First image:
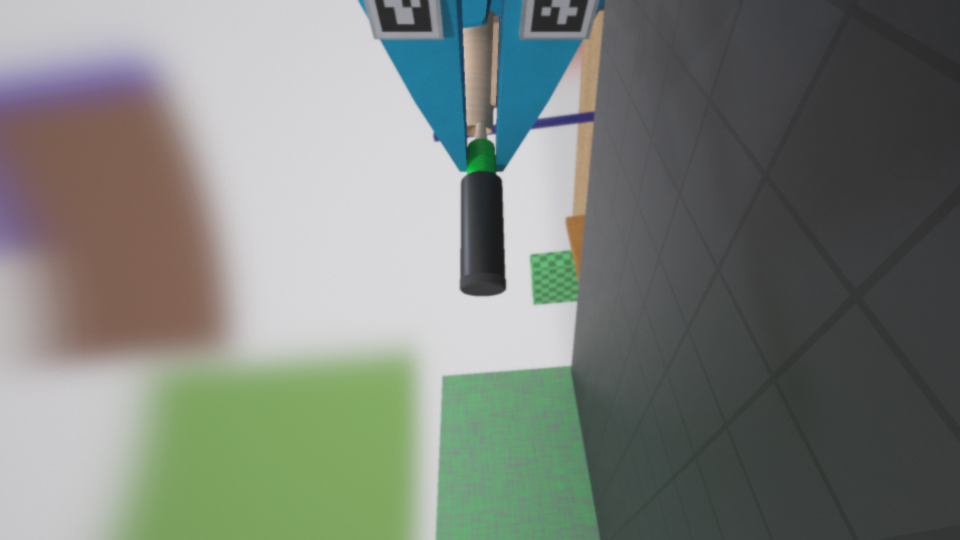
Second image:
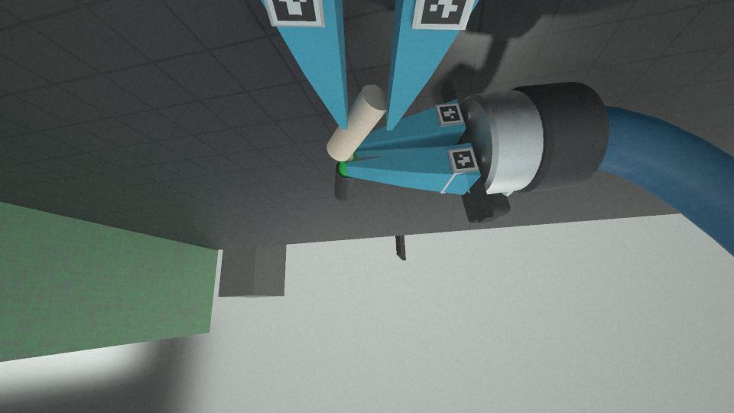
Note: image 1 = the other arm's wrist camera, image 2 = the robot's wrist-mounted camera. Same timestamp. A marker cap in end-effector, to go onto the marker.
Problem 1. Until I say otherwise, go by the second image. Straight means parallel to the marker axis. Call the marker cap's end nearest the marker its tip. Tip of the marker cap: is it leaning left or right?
Left.

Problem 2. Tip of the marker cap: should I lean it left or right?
Right.

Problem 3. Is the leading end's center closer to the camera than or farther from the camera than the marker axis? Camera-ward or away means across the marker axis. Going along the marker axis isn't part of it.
Closer

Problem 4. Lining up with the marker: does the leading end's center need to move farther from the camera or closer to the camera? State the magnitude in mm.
4.3 mm farther
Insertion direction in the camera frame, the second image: [-0.12, 0.35, 0.93]
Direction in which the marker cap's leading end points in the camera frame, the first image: [-0.04, 1.00, 0.04]
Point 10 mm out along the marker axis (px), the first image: (480, 105)
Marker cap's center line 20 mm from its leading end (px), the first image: (476, 84)
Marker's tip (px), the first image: (480, 125)
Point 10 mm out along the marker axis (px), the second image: (351, 140)
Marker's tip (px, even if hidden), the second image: (350, 148)
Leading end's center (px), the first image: (474, 130)

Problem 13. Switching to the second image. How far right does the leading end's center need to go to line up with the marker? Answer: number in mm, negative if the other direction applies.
7.0

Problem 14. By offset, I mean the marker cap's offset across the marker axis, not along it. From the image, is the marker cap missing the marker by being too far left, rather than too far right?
Yes
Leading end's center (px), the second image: (338, 150)

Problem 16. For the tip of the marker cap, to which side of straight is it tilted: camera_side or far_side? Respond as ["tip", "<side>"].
["tip", "camera_side"]
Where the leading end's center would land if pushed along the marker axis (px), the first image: (474, 137)
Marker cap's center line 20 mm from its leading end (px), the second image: (352, 131)
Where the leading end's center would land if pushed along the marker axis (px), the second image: (338, 153)

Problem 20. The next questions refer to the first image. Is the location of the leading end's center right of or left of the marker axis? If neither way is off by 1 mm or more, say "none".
Left

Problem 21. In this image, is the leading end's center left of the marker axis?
Yes

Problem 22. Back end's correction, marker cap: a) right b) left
b
